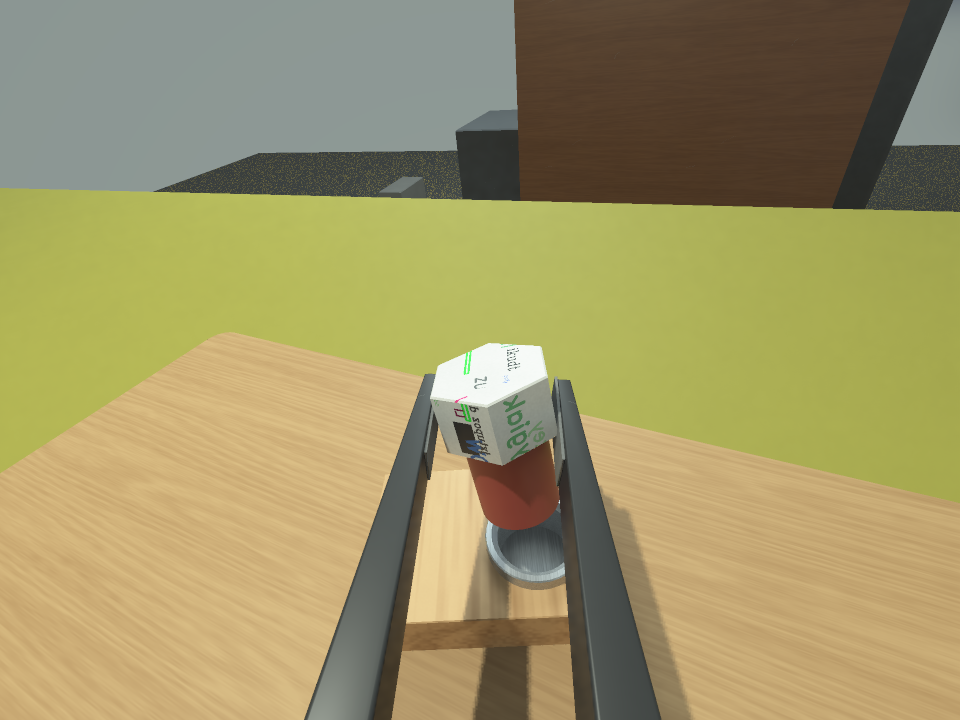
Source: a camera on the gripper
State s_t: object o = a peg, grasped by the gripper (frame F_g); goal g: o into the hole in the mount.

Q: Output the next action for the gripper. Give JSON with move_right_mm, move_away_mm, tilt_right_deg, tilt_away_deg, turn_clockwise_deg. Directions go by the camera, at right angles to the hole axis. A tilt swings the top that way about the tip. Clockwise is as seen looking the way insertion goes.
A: {"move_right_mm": 4.6, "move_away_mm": -0.5, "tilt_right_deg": 8, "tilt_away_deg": -9, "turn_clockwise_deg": 0}
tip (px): (520, 498)
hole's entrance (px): (534, 532)
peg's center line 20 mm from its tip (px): (508, 451)
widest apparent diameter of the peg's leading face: 79 px
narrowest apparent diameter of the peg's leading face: 57 px
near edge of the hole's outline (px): (536, 569)
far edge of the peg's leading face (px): (520, 471)
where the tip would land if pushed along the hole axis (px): (521, 531)
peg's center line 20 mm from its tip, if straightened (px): (517, 458)
